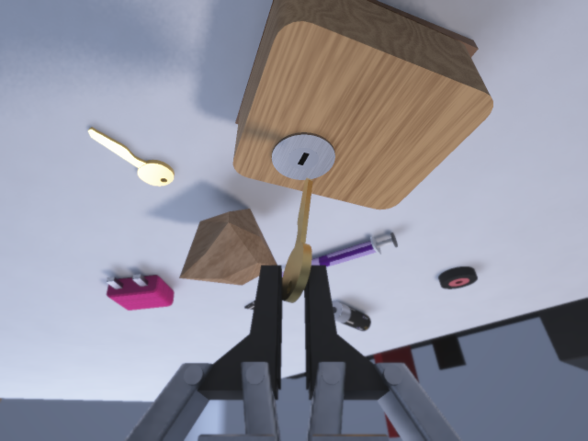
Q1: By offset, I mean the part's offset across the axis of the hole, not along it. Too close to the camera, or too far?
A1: Too close.

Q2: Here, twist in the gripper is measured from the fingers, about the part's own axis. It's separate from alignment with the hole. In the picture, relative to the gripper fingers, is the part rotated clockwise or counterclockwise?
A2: It's rotated clockwise.

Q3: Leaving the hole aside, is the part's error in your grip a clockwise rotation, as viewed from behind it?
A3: Yes

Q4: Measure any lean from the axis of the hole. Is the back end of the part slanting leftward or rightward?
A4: It slants leftward.

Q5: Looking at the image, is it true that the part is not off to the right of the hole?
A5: No

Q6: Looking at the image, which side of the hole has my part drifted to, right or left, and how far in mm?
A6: Right, 1.6 mm

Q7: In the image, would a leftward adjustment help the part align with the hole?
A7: Yes

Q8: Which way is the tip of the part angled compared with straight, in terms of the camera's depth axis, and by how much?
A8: Away from the camera, 2°

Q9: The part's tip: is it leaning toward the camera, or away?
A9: away
